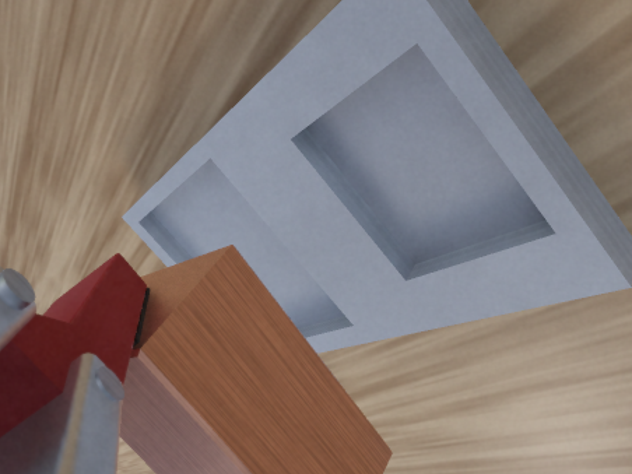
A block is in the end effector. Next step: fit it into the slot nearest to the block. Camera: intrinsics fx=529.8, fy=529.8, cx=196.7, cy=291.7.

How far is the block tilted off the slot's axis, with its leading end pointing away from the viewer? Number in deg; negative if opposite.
-1
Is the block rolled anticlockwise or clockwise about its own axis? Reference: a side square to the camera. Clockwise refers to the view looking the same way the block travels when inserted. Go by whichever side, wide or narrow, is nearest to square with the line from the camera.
Clockwise
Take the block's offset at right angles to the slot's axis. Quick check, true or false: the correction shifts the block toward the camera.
True
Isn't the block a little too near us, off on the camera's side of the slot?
No
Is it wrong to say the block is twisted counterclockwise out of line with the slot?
Yes
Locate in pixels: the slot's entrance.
(410, 181)
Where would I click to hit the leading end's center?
(249, 357)
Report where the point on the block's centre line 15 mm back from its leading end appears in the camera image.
(213, 406)
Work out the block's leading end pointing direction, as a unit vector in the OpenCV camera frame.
[0.57, -0.66, 0.49]
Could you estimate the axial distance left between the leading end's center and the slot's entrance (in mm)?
69.3
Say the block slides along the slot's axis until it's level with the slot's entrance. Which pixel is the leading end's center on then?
(368, 194)
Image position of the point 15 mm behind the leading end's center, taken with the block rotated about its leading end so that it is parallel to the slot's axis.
(213, 406)
